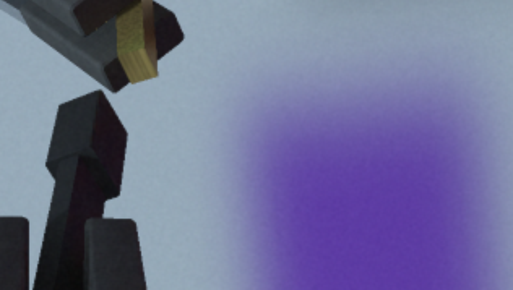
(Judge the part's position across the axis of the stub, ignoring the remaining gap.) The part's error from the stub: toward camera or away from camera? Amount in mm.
Away from camera, 11.2 mm.

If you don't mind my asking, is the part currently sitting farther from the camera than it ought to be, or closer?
farther

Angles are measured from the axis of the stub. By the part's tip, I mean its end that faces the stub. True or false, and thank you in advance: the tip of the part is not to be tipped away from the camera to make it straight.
True

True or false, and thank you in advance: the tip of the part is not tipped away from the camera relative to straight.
False

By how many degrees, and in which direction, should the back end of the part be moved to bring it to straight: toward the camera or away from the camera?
10°, away from the camera

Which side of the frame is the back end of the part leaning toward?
Left

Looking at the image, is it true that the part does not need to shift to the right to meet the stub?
No

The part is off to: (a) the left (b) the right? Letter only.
a

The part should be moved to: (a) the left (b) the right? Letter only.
b

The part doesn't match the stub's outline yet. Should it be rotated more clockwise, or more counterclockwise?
It should be rotated more clockwise.

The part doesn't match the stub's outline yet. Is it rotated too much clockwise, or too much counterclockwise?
It's rotated too much counterclockwise.

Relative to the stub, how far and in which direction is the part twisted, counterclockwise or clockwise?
It's twisted 6° counterclockwise.
